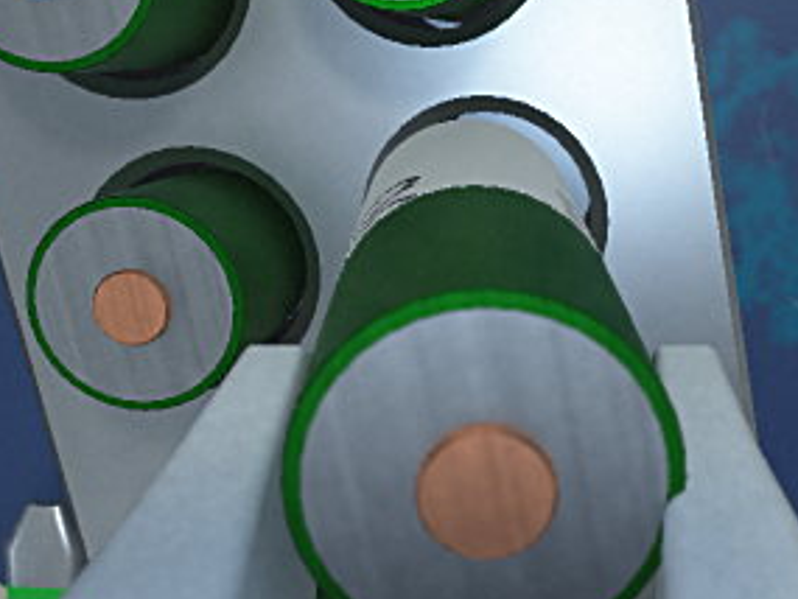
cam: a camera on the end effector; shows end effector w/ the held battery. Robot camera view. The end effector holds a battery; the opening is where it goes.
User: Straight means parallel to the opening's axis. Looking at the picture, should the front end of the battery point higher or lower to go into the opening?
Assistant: lower
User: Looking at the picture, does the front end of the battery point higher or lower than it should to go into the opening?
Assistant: higher
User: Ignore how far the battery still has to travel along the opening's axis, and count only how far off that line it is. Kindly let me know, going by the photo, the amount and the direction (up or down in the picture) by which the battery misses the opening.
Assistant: Up, 1.3 mm
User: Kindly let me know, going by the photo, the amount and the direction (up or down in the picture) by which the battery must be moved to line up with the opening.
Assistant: Down, 1.3 mm
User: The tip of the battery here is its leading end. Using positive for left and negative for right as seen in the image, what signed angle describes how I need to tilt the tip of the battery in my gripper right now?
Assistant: -6°
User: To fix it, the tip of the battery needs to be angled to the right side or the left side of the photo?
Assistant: It needs to be angled to the right side.
